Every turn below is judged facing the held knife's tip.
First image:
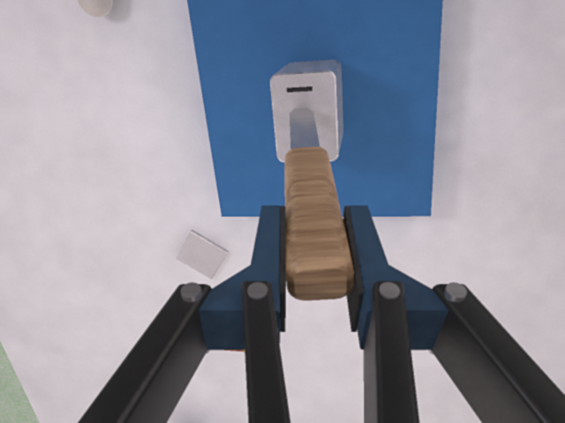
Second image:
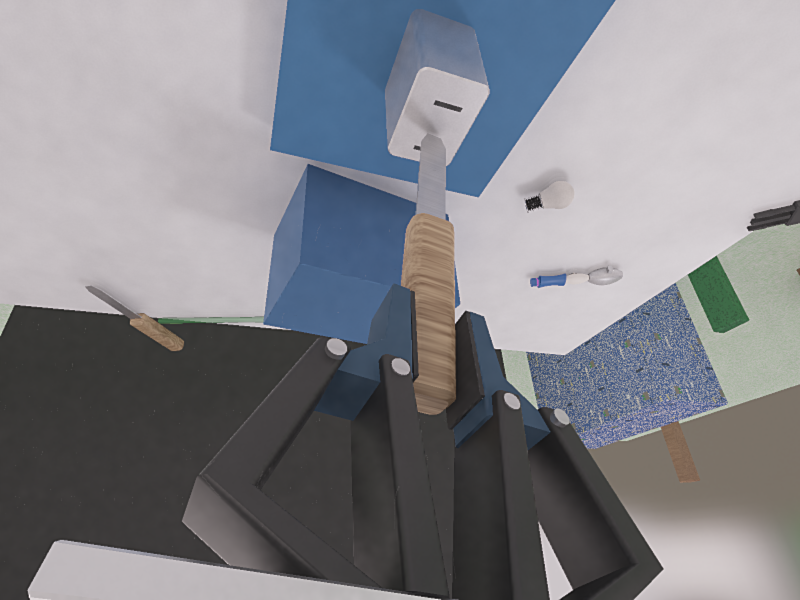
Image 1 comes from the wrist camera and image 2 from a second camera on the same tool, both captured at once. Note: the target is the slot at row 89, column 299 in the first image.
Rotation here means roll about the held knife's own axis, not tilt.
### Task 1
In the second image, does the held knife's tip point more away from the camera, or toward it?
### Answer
Away
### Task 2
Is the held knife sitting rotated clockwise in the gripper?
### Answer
Yes
